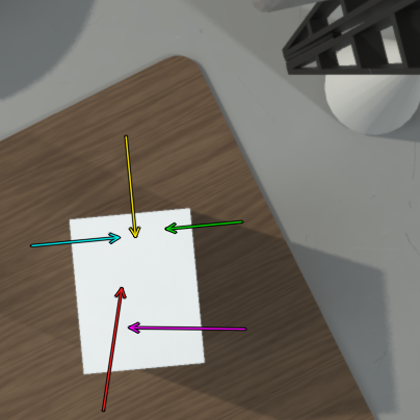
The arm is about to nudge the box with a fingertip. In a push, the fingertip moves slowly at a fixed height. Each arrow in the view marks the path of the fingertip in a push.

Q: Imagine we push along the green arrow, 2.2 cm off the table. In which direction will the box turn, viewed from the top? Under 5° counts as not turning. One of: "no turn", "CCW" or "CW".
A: CCW
